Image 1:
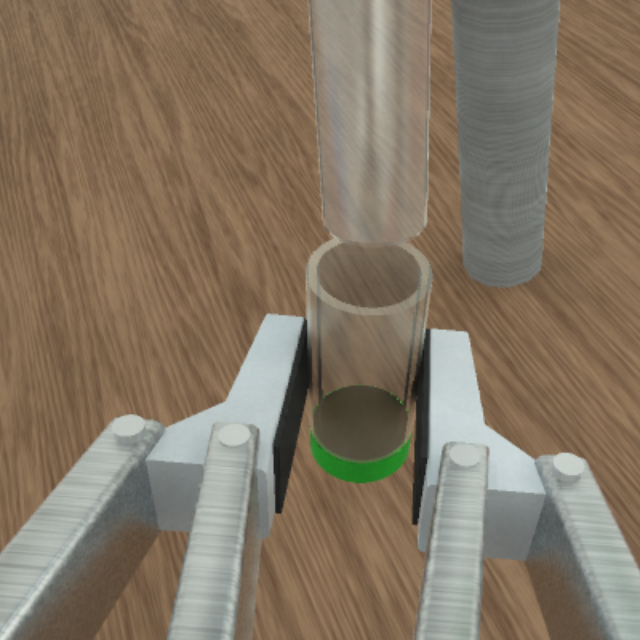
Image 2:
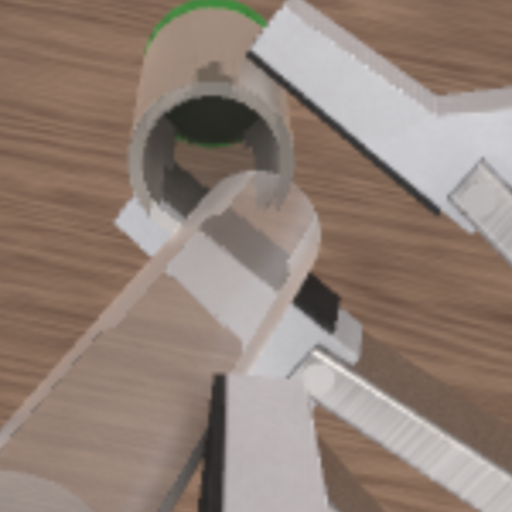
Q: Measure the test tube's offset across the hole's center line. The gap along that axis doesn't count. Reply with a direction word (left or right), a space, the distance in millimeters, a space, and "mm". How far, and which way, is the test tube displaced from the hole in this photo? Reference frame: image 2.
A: right 6 mm

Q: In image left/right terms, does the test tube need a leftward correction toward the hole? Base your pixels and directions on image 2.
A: Yes

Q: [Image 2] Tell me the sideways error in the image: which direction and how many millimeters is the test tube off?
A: Right, 6 mm

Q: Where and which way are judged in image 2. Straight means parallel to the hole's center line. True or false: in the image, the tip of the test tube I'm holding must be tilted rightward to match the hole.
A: False

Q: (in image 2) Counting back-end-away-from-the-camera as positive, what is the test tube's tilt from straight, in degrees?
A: -4 degrees

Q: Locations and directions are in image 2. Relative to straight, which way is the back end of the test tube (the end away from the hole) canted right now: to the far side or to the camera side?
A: Camera side

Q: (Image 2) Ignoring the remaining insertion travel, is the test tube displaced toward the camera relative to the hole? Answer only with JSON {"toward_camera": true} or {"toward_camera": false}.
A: {"toward_camera": false}

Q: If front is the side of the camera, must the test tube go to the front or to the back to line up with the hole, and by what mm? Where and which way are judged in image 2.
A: To the front, 4 mm.

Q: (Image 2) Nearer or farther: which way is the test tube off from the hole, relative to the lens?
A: Farther
